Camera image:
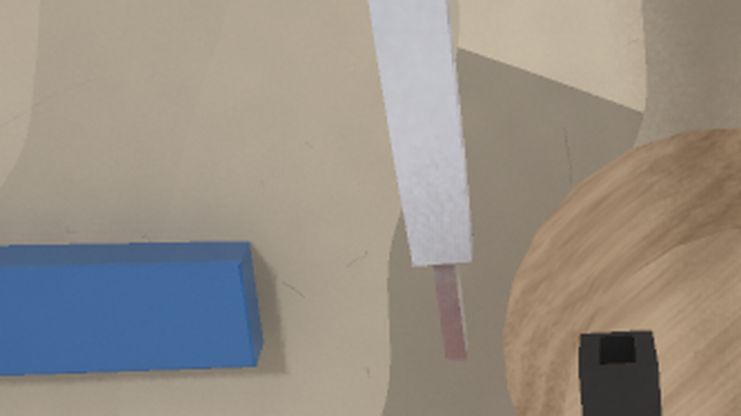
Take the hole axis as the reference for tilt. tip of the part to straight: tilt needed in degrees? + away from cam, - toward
+4°
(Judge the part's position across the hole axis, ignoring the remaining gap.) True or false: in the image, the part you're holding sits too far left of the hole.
True
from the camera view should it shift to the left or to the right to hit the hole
to the right
